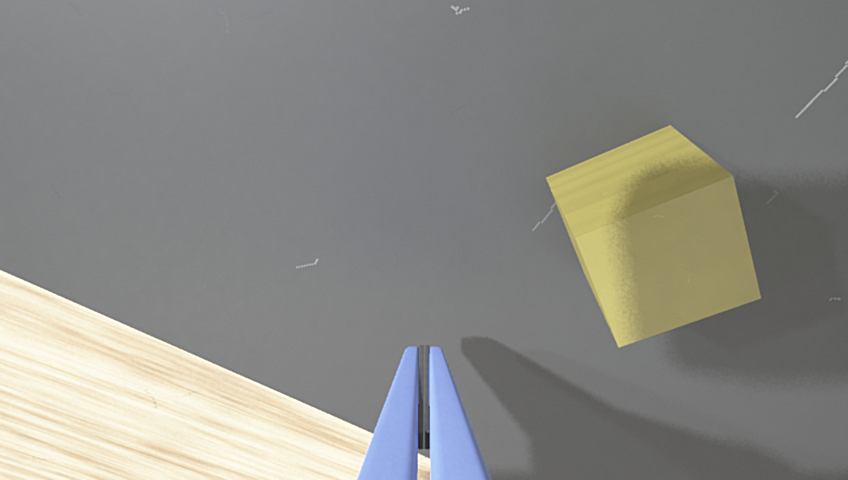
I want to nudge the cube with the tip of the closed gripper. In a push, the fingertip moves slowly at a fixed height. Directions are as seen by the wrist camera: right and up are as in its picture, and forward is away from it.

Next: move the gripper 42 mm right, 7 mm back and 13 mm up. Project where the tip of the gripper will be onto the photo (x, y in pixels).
(644, 292)

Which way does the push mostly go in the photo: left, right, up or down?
right

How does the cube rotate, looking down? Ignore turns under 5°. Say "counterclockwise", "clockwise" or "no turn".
counterclockwise

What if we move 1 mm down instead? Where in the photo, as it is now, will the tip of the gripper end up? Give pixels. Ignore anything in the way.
(424, 357)

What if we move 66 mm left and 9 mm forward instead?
(124, 344)
